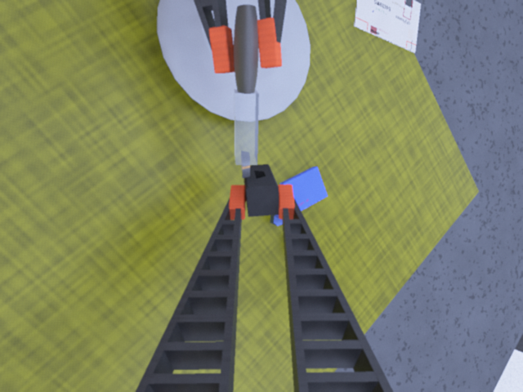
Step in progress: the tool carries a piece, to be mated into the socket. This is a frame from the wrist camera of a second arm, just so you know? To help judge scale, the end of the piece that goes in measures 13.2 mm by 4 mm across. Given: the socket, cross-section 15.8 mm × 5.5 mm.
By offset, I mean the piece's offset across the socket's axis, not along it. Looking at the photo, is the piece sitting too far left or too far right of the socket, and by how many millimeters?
Too far left, 7.8 mm

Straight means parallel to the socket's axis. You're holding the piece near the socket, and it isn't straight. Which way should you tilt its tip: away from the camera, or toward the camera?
toward

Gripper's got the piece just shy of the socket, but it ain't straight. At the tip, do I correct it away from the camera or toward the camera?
Toward

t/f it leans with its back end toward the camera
true

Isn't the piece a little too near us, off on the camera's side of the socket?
Yes

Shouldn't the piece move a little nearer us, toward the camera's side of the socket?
No

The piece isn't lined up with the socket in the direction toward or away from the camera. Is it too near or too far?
Too near

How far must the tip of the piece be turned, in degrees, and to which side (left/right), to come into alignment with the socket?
4 degrees, right

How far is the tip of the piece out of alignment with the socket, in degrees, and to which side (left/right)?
4 degrees, left

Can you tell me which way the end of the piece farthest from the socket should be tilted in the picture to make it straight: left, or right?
Left
